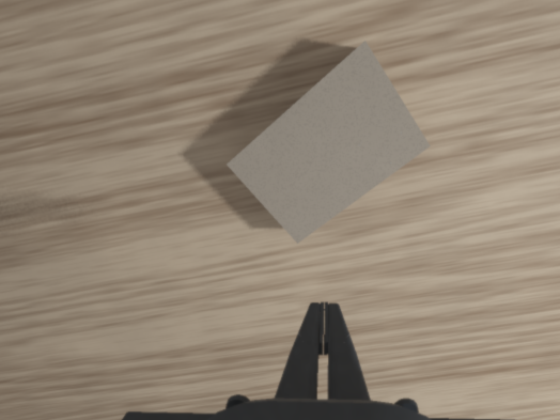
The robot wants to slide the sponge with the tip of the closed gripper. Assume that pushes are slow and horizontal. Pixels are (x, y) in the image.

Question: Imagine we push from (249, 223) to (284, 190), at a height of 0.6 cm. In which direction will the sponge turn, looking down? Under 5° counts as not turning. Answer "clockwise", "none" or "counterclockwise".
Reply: none
